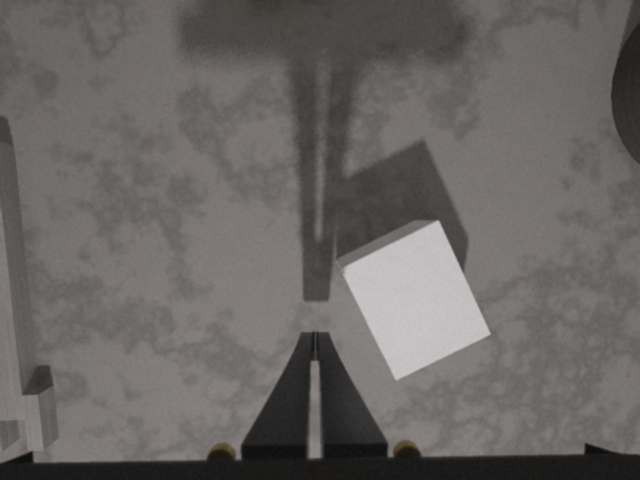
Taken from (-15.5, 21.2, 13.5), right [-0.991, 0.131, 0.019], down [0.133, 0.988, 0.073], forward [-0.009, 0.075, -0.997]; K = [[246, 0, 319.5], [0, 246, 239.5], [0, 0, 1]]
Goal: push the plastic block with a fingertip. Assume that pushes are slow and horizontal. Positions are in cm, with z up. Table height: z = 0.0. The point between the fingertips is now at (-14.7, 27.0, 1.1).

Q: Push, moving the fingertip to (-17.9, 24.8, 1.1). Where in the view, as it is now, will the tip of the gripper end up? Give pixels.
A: (372, 285)

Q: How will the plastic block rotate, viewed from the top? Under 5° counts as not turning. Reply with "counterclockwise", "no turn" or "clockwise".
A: clockwise

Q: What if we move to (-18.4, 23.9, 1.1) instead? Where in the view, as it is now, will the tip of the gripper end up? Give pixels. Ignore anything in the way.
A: (379, 267)

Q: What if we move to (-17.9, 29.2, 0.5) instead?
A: (377, 360)
